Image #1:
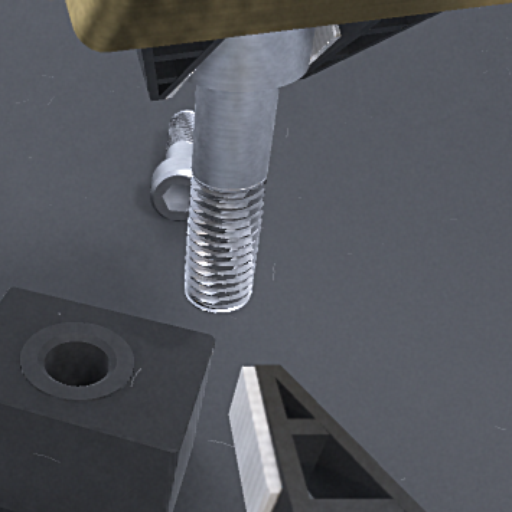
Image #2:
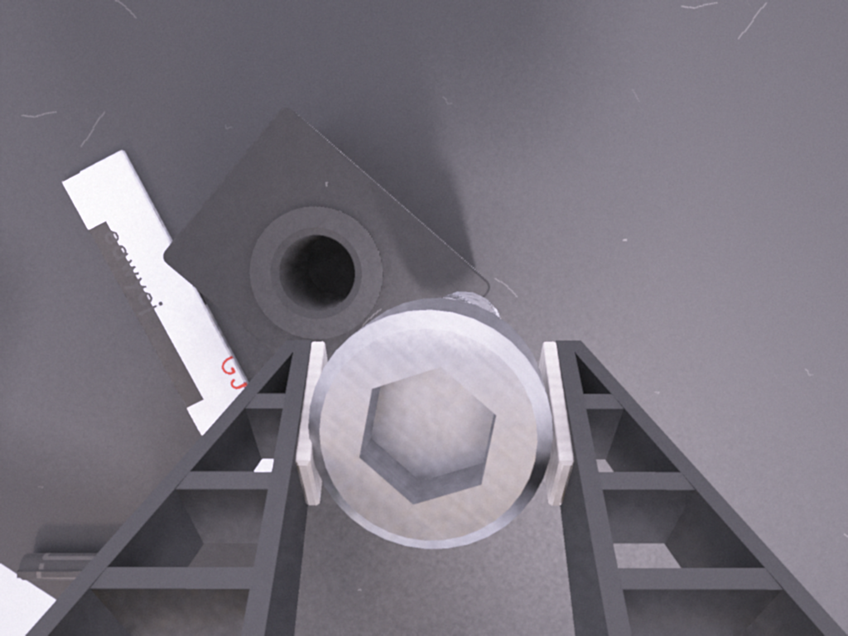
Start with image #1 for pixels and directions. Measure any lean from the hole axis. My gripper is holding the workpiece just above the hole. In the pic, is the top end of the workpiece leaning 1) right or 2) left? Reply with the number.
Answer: 2
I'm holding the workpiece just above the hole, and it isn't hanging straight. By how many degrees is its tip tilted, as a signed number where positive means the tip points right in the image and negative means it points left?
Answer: 5°
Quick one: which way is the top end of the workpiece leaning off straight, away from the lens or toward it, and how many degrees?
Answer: Toward the lens, 3°
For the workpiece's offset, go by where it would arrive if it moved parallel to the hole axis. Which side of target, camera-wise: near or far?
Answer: Far.
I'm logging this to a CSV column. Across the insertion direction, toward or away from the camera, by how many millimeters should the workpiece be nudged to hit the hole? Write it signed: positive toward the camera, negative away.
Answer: 9
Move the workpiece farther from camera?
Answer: No
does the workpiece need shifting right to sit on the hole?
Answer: no
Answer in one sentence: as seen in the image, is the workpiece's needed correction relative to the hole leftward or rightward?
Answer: Its needed correction is leftward.
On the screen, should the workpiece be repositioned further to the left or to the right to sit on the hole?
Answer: It should be repositioned further to the left.
